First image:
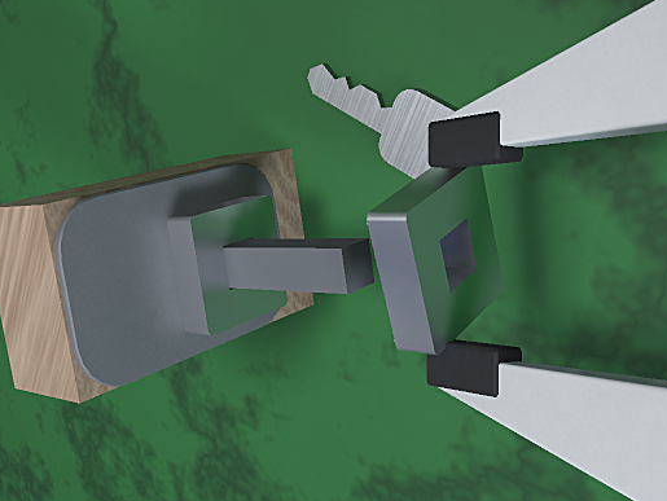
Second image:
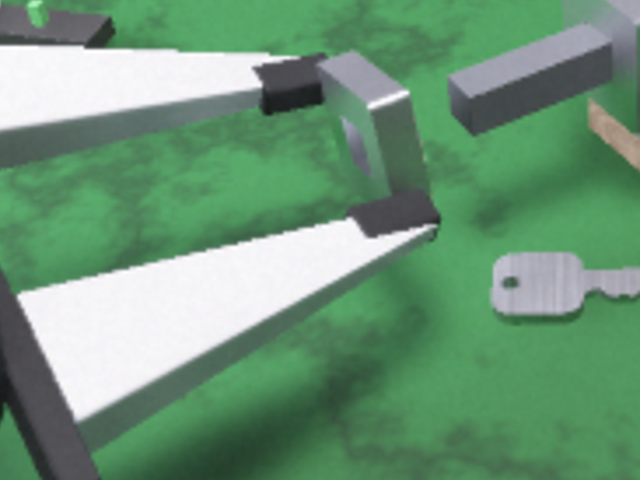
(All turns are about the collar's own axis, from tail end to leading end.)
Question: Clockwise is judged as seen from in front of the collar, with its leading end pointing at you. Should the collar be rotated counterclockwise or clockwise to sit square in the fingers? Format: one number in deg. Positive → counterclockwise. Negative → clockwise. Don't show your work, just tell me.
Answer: +24.8
